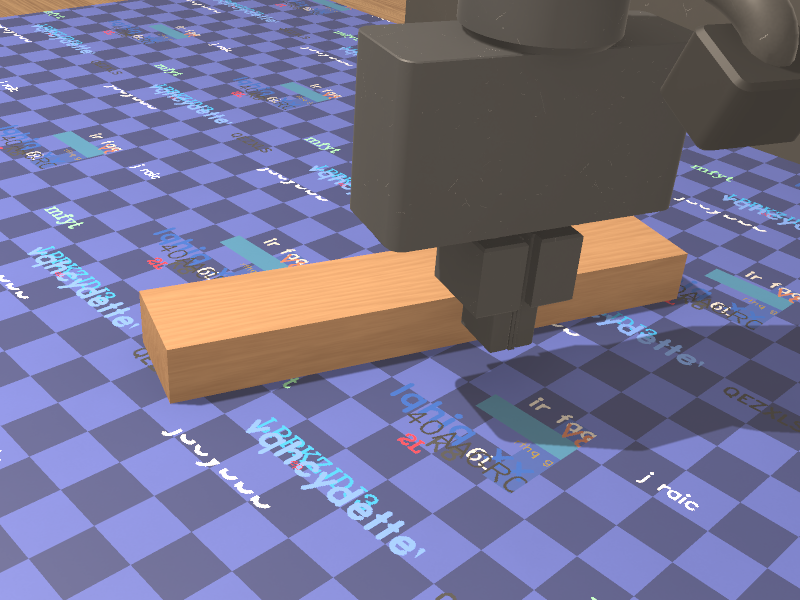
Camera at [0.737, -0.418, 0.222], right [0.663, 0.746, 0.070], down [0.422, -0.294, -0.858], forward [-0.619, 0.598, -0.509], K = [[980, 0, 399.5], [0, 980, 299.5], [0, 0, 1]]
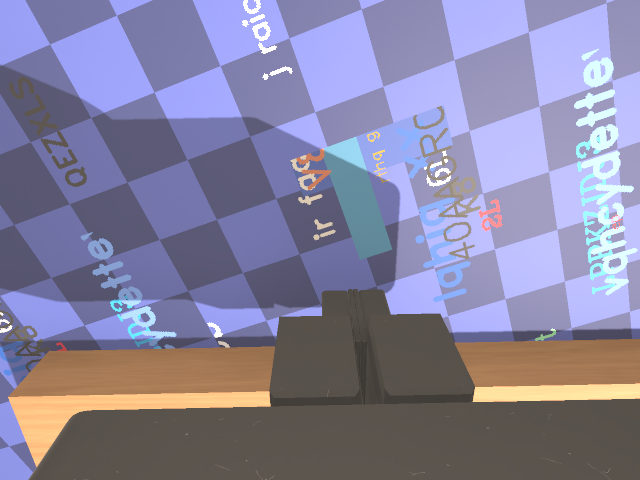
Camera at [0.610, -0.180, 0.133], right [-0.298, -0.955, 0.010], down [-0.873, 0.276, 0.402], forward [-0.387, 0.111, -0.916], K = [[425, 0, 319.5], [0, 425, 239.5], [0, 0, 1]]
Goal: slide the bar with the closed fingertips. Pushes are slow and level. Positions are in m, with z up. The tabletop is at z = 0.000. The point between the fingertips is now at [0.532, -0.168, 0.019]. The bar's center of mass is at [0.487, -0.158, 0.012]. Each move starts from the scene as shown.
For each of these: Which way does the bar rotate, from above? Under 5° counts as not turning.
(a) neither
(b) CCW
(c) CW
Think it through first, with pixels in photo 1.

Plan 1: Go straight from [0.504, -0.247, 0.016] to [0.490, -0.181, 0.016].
Center of mass: [431, 295]
Path: [286, 378] to [397, 306]
Looking along the push, its line passes 0.001 m left of the center of mass.
The fingertip meets that side 61° from head-on, so it slides along it, and the force ends up left of the center of mass.
That turns it clockwise.
Answer: c

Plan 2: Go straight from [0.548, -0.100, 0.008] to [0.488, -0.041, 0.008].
Center of mass: [431, 295]
Path: [630, 323] to [603, 234]
Looking along the push, its line passes 0.085 m right of the center of mass.
Pushing on the right turns it counterclockwise.
Answer: b

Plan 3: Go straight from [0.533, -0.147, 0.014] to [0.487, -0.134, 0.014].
Center of mass: [431, 295]
Path: [531, 332] to [473, 276]
Looking along the push, its line passes 0.024 m right of the center of mass.
Pushing on the right turns it counterclockwise.
Answer: b

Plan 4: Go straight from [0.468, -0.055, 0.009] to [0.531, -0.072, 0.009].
Center of mass: [431, 295]
Path: [554, 223] to [636, 284]
Looking along the push, its line passes 0.095 m left of the center of mass.
Pushing on the left turns it clockwise.
Answer: c

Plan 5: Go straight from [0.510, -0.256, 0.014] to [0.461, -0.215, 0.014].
Center of mass: [431, 295]
Path: [274, 398] to [287, 304]
Looking along the push, its line passes 0.060 m left of the center of mass.
Pushing on the left turns it clockwise.
Answer: c

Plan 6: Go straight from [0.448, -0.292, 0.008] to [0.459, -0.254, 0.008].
Center of mass: [431, 295]
Path: [96, 365] to [201, 346]
The line of the push goes through the center of mass.
That leaves almost no lever to turn it.
Answer: a

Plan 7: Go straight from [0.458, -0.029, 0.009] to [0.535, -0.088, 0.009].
Center of mass: [431, 295]
Path: [572, 205] to [622, 301]
Looking along the push, its line passes 0.085 m left of the center of mass.
Pushing on the left turns it clockwise.
Answer: c

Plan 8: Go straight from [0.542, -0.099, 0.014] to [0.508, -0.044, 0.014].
Center of mass: [431, 295]
Path: [621, 305] to [633, 241]
Looking along the push, its line passes 0.079 m right of the center of mass.
Pushing on the right turns it counterclockwise.
Answer: b
